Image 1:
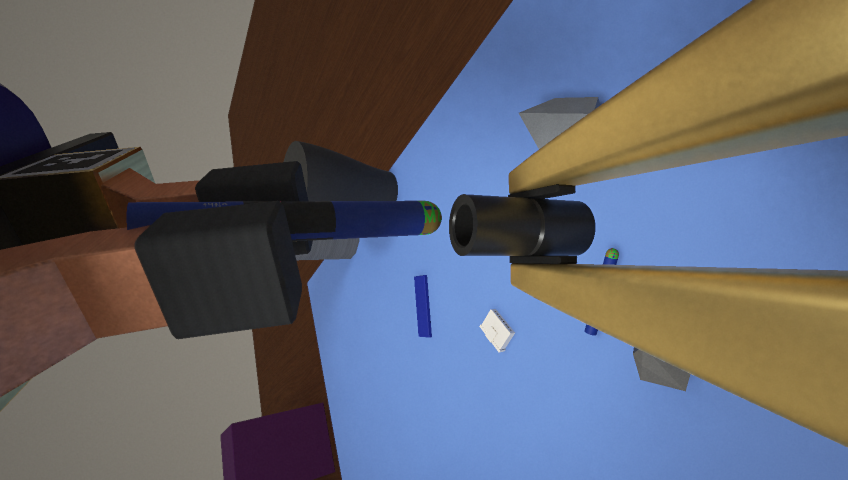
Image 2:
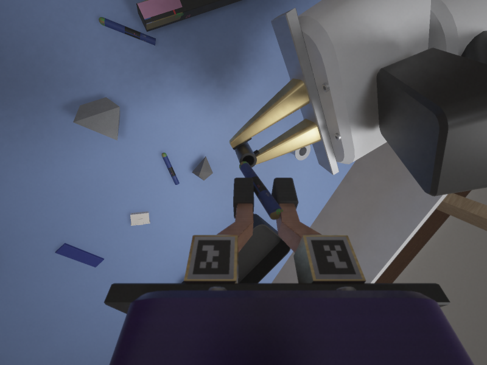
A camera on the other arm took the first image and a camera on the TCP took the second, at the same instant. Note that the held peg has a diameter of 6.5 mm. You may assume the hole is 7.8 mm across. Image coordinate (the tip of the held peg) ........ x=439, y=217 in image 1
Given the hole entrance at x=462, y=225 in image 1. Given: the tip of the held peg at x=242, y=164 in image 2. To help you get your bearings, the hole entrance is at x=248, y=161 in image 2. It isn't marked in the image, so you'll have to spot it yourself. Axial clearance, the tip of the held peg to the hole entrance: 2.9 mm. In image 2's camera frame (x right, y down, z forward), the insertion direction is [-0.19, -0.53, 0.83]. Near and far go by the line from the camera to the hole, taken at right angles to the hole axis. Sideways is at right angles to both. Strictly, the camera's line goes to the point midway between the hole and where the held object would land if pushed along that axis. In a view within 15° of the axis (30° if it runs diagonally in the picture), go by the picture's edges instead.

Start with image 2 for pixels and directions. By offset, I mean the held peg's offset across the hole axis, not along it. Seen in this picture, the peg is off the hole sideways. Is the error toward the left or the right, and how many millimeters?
Toward the left, 4 mm
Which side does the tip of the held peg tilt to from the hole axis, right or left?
left
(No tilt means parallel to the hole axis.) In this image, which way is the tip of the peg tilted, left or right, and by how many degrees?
Left, 6 degrees
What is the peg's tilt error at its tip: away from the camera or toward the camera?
The tip is off by 3° toward the camera.
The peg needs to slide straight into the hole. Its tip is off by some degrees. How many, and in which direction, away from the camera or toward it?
3 degrees, toward the camera.
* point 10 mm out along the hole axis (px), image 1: x=411, y=223
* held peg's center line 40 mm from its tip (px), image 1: x=203, y=223
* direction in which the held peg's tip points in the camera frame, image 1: [0.89, -0.05, 0.46]
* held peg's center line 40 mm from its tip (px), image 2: x=268, y=202
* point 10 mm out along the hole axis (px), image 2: x=251, y=168
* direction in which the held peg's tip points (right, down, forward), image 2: [-0.31, -0.52, 0.80]
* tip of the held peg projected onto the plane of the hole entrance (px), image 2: x=241, y=162
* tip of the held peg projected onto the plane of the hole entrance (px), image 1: x=452, y=217
